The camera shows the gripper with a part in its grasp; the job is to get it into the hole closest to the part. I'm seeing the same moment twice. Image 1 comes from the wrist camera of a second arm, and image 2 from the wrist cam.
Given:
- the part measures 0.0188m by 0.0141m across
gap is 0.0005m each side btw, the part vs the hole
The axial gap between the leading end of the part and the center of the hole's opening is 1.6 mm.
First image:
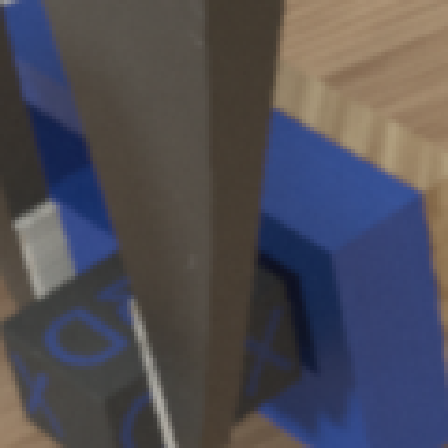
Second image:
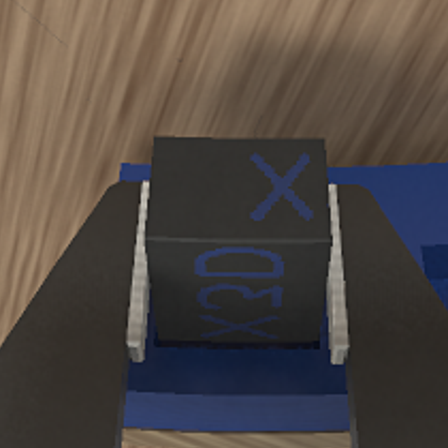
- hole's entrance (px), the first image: (253, 289)
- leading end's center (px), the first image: (240, 294)
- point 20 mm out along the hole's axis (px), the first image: (109, 384)
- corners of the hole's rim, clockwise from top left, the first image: (186, 202), (300, 274), (320, 377), (210, 303)
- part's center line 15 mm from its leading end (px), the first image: (133, 364)
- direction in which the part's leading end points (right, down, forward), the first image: [0.69, -0.48, 0.54]
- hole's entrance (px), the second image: (237, 298)
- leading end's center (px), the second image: (238, 294)
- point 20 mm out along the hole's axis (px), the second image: (238, 214)
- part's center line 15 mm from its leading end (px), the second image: (238, 233)
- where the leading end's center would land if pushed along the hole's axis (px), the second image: (238, 300)
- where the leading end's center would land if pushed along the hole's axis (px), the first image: (251, 287)
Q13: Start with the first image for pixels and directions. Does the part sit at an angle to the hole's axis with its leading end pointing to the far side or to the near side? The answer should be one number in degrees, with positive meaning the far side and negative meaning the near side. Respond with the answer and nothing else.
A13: 1
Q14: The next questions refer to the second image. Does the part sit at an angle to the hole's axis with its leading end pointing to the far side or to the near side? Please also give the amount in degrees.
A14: 0°
